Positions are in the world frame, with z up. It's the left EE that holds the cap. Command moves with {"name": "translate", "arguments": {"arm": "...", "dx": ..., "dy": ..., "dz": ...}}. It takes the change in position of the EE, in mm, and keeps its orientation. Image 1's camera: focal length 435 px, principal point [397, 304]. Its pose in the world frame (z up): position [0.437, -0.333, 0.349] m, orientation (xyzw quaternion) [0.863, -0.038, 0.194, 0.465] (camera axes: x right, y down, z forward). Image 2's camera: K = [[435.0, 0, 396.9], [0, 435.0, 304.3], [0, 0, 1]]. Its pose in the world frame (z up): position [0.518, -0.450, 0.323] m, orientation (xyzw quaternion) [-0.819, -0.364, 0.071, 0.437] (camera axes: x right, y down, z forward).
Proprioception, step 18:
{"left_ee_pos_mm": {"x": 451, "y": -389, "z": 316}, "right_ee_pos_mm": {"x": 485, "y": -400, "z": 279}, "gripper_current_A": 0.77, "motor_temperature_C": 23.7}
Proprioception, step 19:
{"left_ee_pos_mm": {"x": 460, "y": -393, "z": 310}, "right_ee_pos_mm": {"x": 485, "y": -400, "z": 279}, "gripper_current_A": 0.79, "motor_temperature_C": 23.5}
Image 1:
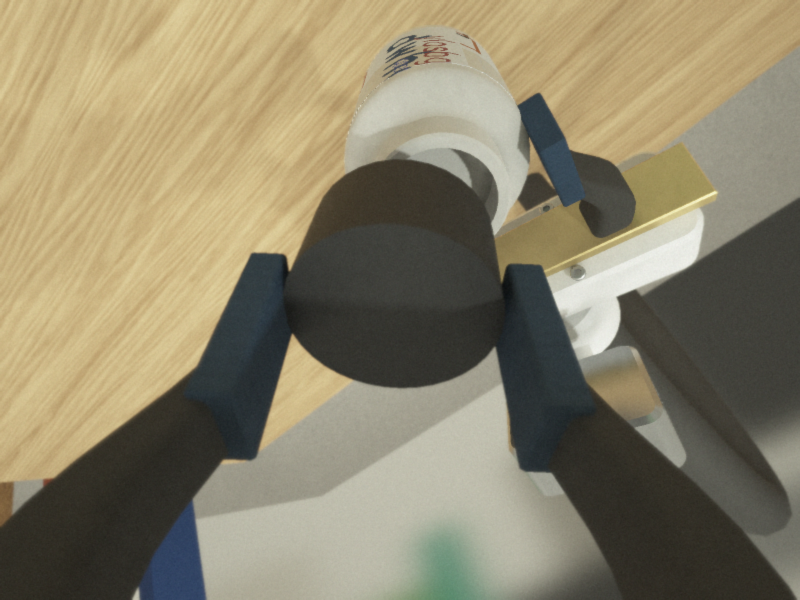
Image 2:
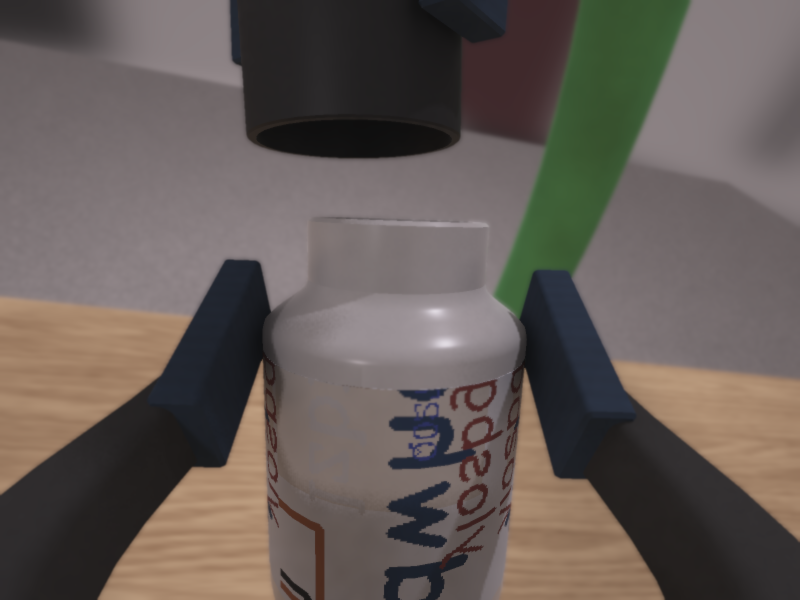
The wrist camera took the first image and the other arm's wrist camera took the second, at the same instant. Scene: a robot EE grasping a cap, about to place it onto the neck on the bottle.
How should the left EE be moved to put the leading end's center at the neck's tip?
{"name": "translate", "arguments": {"arm": "left", "dx": 12, "dy": 0, "dz": -8}}
